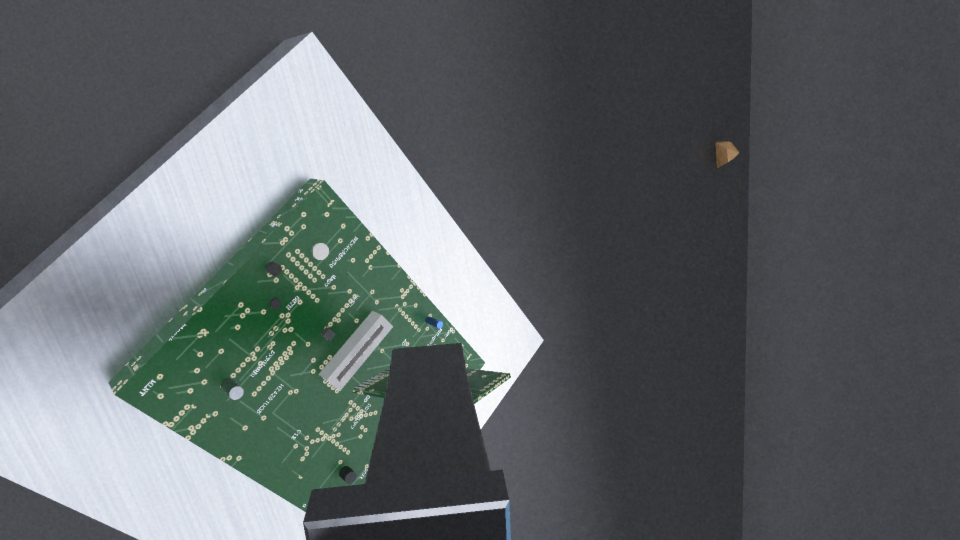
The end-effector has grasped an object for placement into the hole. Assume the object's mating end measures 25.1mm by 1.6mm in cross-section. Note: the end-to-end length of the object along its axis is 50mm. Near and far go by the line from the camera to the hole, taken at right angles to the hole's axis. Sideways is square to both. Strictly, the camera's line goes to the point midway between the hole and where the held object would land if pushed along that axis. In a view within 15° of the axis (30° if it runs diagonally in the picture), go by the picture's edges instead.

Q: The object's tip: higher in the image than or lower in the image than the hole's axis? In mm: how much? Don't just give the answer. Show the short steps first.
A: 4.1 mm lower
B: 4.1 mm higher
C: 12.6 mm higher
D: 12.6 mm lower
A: Tip at (378, 376), hole at (361, 352)
Gap along the axis ≈ 13.8 mm
Pushed straight in, it lands at (359, 364)
Its miss has a component of 11.2 px toward the bottom of the picture
Scale that way ≈ 2.72 px/mm
Offset = 11.2 / 2.72 = 4.1 mm
Answer: A
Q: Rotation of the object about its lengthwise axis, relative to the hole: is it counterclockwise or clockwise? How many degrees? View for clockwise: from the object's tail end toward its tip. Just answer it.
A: clockwise, 35°
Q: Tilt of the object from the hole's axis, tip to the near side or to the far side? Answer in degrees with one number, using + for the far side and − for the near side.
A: -5
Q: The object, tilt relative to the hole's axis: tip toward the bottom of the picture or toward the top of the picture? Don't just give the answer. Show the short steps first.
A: Tip at (378, 376)
30 mm back along its center line: (441, 384)
If it were straight, that would be at (425, 405)
The difference has a component of 25.6 px toward the top of the picture
At about 3.15 px/mm, that's 25.6 / 3.15 = 8.1 mm
Its tail end leans asin(8.1 / 30) = 16° that way, so its tip points toward the bottom of the picture
Answer: down
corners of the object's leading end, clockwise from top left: (351, 388), (401, 361), (402, 364), (352, 392)
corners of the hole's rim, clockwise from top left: (381, 325), (384, 328), (340, 381), (336, 378)
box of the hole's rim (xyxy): [336, 325, 384, 381]
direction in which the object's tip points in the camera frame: [-0.80, 0.01, 0.60]
